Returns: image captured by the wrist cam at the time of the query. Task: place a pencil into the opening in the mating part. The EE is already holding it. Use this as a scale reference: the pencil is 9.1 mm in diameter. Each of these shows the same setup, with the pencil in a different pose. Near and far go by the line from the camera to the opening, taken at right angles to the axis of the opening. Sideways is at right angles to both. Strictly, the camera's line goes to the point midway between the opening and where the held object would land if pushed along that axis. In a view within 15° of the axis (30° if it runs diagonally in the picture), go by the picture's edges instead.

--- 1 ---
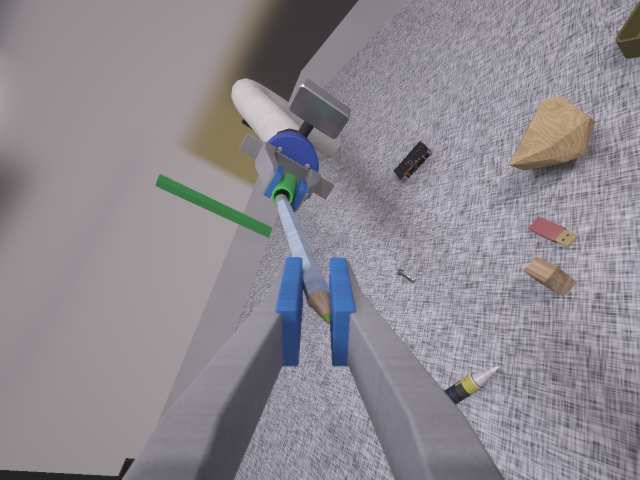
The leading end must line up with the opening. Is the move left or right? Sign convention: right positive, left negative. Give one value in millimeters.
-0.1

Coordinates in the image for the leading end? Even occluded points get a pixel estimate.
(281, 200)

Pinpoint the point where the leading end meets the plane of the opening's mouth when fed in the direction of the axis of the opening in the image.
(283, 194)

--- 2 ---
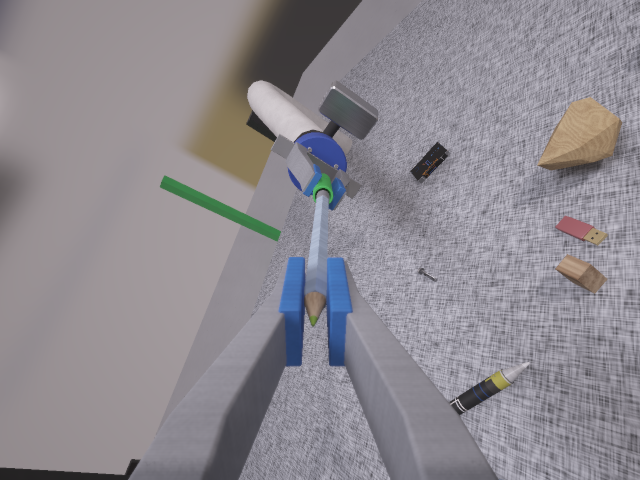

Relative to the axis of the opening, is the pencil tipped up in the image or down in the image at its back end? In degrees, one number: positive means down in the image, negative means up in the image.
1.8

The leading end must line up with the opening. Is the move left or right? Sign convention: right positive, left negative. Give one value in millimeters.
0.4

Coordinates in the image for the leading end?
(323, 195)

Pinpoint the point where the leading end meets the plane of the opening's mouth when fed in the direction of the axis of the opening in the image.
(322, 189)

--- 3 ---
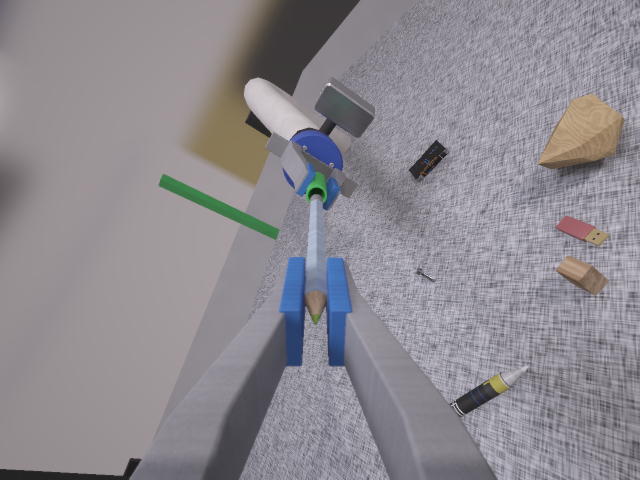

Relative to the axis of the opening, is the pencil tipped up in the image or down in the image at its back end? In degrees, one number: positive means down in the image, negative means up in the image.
0.0

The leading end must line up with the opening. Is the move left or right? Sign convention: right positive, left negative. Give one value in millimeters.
0.0

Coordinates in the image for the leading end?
(316, 200)

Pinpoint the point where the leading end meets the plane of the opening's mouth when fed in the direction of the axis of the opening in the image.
(316, 195)

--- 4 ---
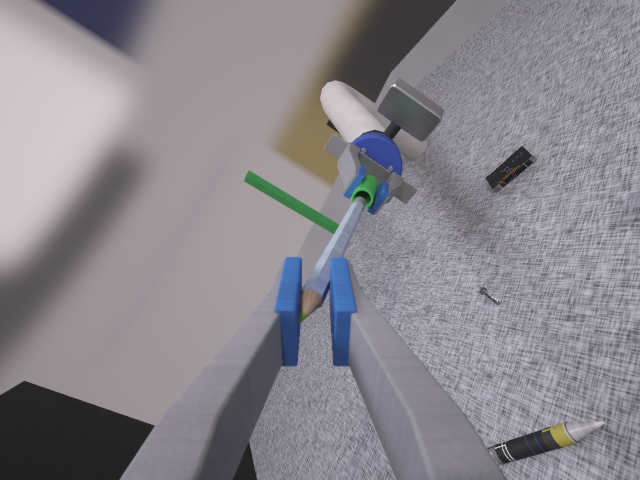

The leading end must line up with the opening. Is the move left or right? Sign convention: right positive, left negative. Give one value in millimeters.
0.3

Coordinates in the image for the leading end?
(360, 202)

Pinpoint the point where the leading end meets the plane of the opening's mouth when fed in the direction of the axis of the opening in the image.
(361, 198)

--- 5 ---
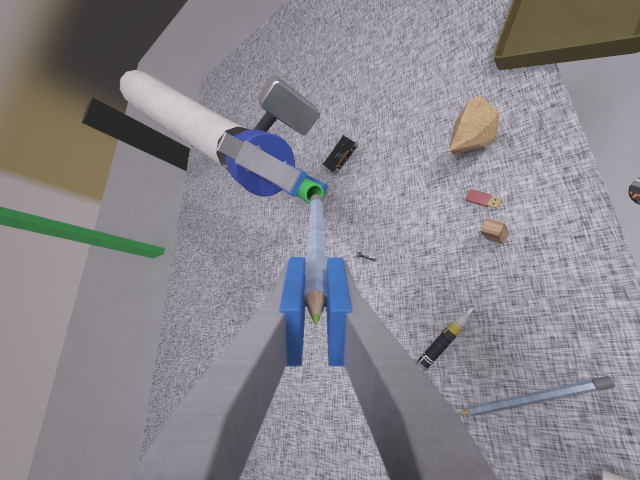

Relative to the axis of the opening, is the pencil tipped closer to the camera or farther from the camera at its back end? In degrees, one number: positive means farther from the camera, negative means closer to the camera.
-21.6

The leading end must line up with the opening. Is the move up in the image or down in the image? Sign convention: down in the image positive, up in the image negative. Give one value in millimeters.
-3.0

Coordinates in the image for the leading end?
(316, 200)

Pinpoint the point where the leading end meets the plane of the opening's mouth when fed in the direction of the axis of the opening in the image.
(309, 195)

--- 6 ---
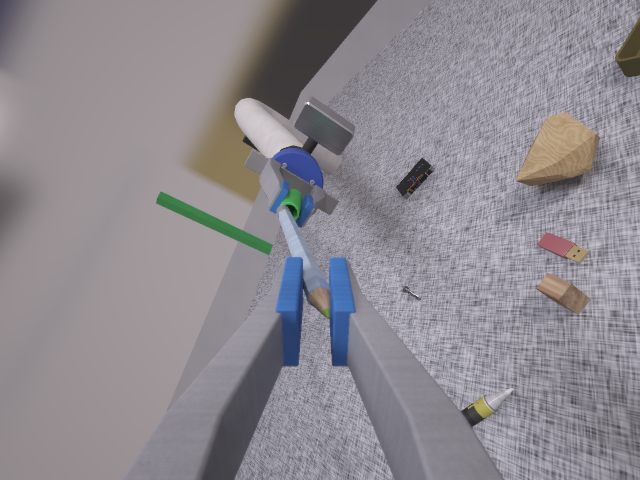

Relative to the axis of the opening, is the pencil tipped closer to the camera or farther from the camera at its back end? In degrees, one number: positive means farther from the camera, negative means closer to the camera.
-4.9

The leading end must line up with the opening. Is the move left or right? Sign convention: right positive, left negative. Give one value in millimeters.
4.5

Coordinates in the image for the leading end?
(282, 210)

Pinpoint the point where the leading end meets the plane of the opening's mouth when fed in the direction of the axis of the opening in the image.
(283, 208)

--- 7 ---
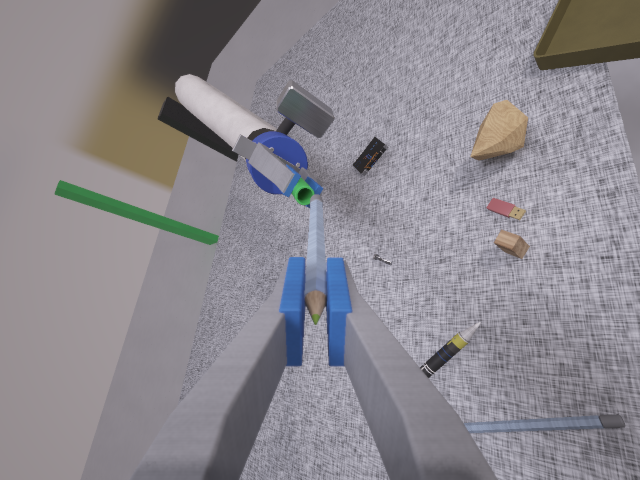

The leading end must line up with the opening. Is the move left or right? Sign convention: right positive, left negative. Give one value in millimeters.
-2.2

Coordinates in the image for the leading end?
(316, 200)

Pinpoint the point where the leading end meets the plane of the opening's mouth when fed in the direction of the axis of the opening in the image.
(307, 190)

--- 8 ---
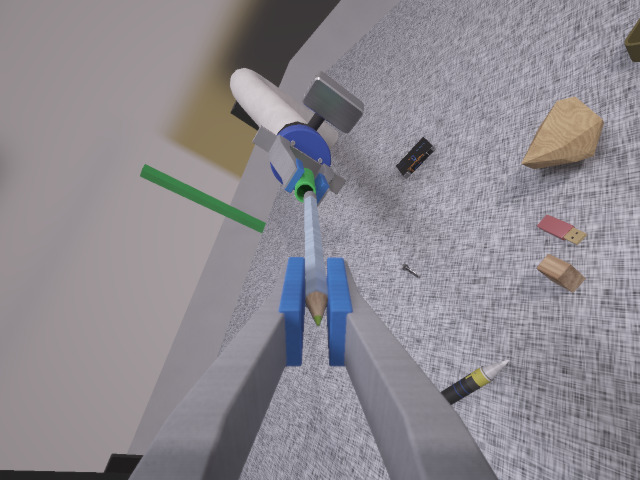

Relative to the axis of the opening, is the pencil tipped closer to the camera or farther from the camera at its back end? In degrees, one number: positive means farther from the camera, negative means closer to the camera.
0.0

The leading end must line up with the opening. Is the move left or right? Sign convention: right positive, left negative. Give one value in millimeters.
-3.4

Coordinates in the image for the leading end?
(310, 196)

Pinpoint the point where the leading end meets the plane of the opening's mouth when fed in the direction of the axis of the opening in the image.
(309, 192)
